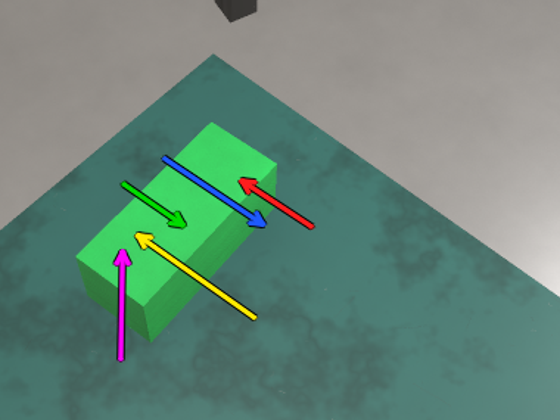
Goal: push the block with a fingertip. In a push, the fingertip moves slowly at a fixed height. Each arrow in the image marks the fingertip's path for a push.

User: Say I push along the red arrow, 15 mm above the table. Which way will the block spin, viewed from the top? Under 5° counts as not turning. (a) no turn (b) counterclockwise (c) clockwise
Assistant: b
